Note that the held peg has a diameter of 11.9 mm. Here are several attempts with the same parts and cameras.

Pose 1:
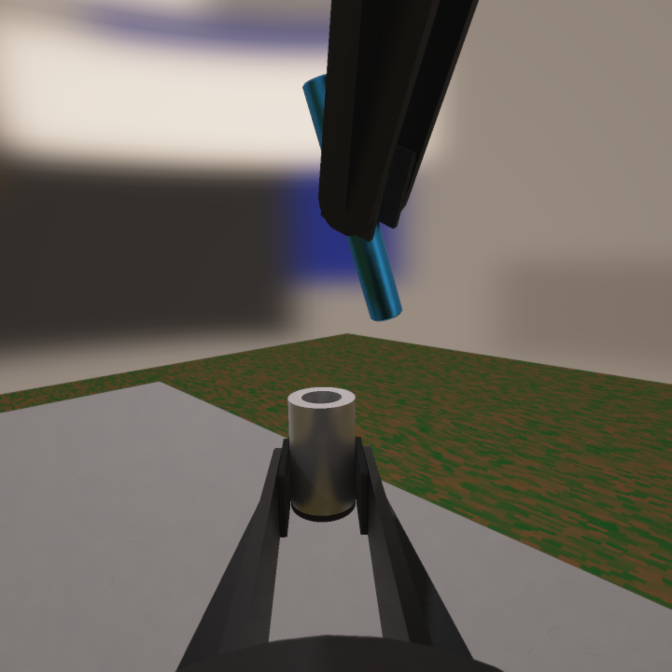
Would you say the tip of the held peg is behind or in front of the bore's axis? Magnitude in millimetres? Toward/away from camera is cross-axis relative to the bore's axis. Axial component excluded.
18.6 mm behind
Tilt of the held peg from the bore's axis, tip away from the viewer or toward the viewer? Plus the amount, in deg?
11° away
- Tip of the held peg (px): (386, 315)
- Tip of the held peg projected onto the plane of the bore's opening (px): (386, 381)
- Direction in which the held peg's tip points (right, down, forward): [0.29, 0.90, 0.33]
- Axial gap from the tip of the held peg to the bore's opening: 24.6 mm

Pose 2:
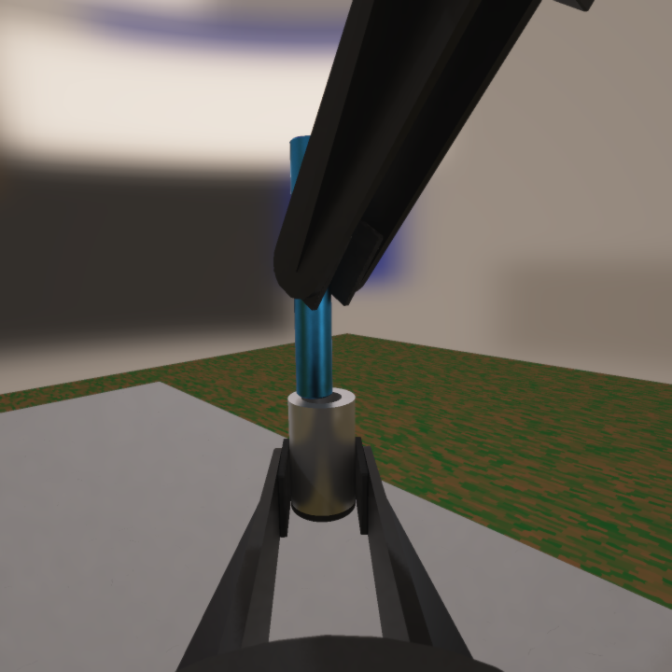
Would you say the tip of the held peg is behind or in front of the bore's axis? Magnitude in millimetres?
1.4 mm in front
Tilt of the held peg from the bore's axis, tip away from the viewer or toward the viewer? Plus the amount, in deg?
0°
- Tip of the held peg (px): (314, 393)
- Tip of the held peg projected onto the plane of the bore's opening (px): (314, 398)
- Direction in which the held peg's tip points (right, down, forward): [0.01, 0.98, 0.18]
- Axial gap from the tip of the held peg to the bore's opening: 1.5 mm

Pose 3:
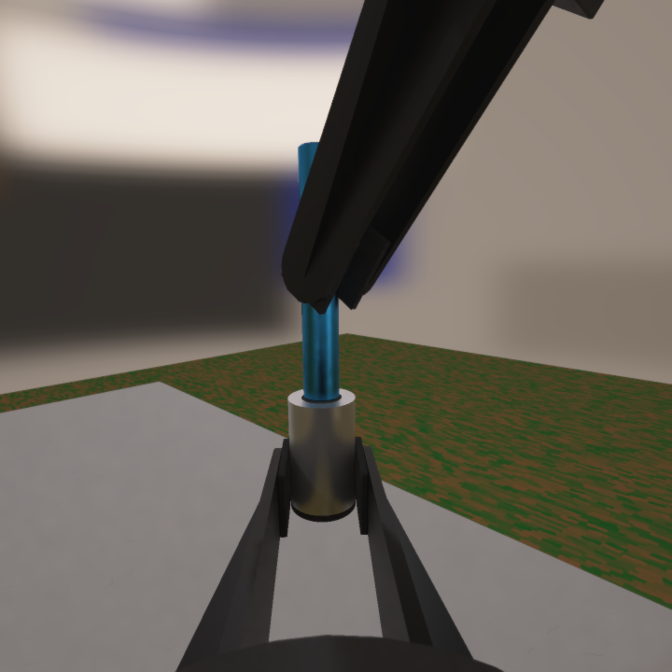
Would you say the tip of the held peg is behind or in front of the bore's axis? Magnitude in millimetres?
0.0 mm
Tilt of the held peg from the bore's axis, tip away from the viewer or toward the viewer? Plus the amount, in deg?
0°
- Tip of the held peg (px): (321, 396)
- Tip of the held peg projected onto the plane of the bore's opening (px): (321, 397)
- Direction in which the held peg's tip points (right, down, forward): [0.01, 0.98, 0.18]
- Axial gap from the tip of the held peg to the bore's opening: 0.2 mm

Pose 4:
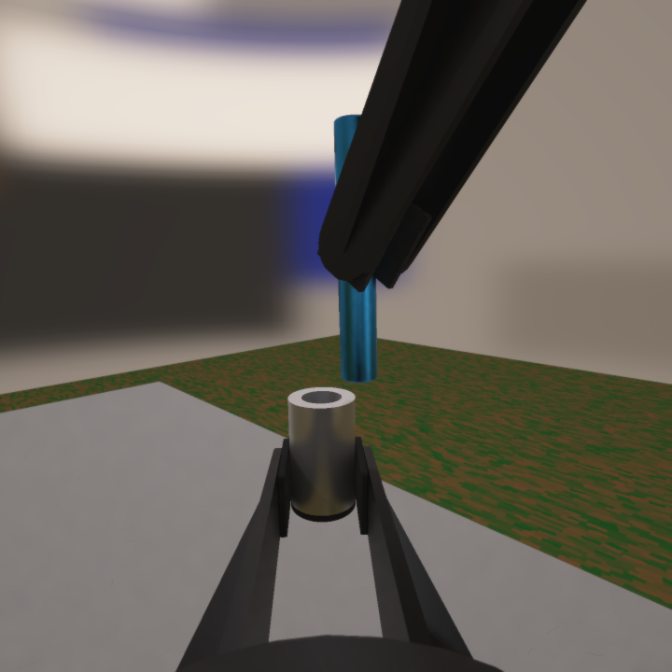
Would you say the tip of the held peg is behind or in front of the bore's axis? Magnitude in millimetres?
1.6 mm in front
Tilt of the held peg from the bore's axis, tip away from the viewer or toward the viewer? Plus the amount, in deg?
1° away
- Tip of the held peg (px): (359, 378)
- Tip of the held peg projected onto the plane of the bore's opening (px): (359, 398)
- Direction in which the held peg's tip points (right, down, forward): [0.03, 0.98, 0.19]
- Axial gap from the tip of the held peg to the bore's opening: 6.8 mm

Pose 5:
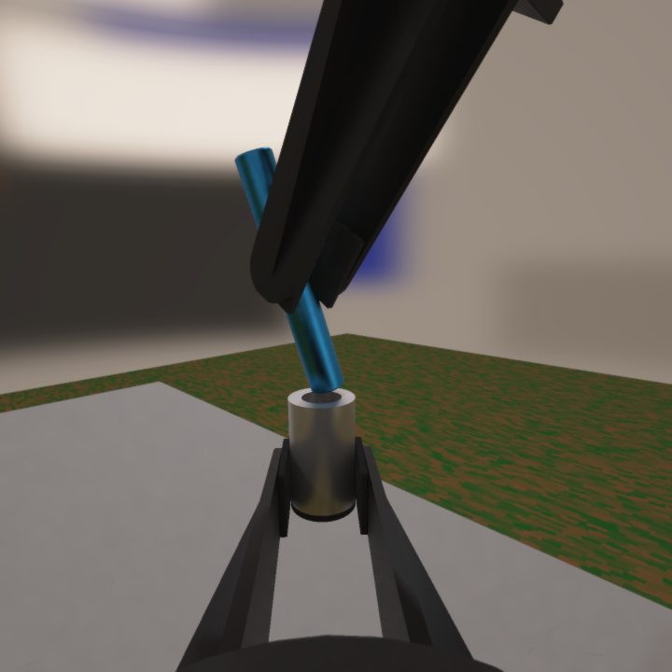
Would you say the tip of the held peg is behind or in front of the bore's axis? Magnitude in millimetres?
6.0 mm behind
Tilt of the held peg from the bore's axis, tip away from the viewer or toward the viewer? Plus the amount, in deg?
4° away
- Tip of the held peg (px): (328, 386)
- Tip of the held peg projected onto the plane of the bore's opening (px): (328, 391)
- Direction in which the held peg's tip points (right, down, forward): [0.29, 0.93, 0.25]
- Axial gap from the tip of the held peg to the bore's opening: 1.7 mm

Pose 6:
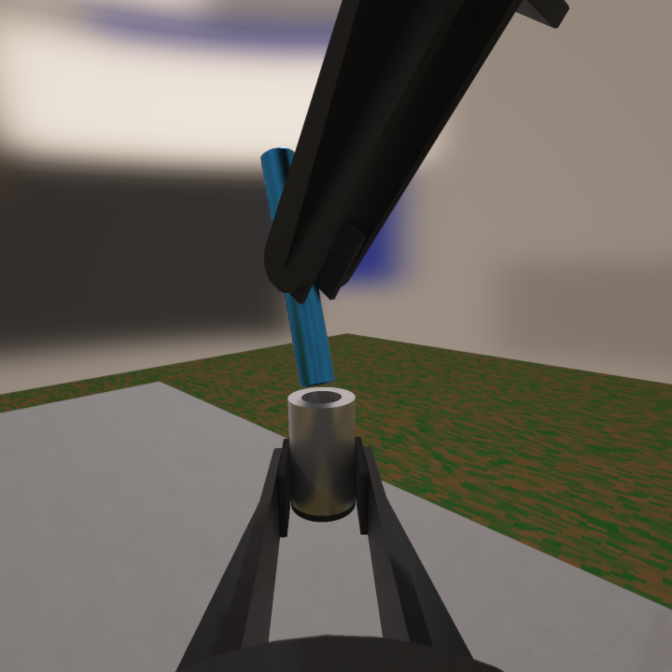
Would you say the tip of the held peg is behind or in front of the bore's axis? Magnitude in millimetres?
2.2 mm behind
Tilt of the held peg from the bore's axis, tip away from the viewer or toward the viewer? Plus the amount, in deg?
12° toward
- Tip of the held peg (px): (317, 383)
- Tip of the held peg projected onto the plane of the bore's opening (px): (318, 395)
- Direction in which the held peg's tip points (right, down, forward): [0.17, 0.98, -0.02]
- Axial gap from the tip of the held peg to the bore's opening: 3.9 mm

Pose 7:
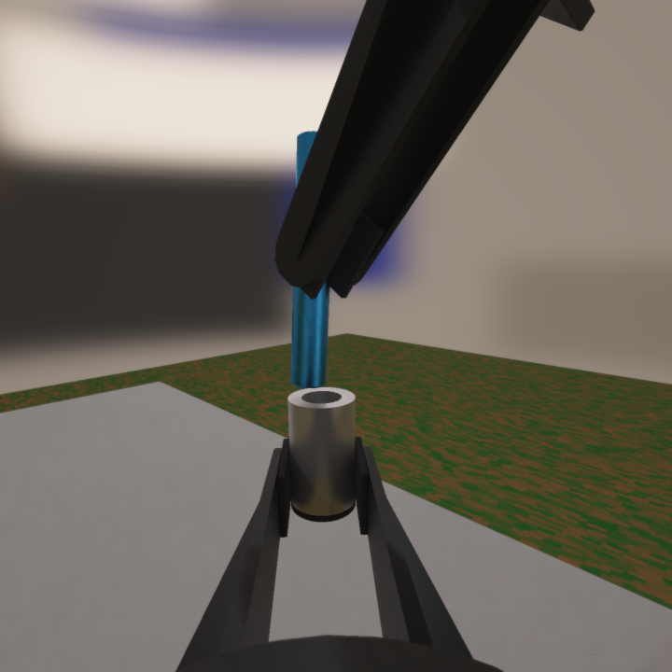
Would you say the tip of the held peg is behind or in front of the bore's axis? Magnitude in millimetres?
1.0 mm behind
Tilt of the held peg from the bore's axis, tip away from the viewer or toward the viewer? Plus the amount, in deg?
3° toward
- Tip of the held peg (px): (308, 384)
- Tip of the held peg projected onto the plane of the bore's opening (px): (308, 396)
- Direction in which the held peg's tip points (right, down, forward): [-0.04, 0.99, 0.13]
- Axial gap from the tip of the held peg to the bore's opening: 4.1 mm

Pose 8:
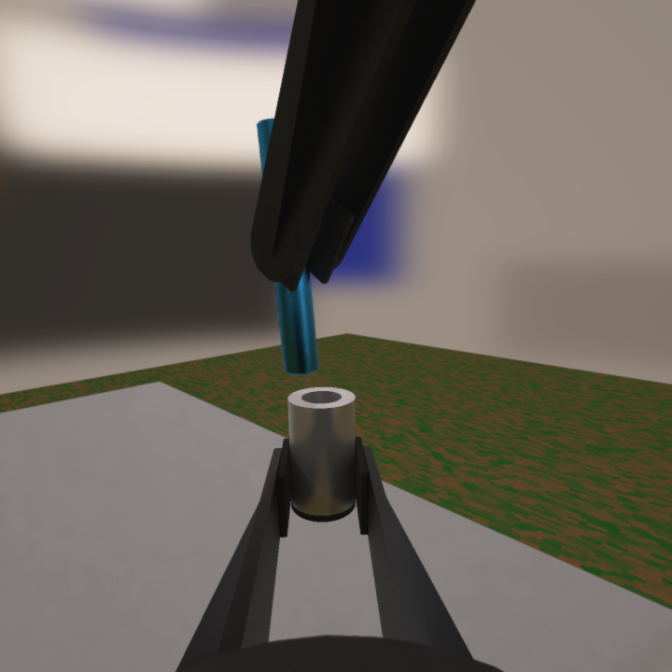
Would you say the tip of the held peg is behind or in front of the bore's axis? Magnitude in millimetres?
7.3 mm behind
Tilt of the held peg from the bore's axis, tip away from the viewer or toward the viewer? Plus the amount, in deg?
5° away
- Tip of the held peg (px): (301, 369)
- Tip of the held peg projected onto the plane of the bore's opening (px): (302, 390)
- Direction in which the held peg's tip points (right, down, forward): [0.08, 0.96, 0.27]
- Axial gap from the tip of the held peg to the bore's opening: 7.7 mm
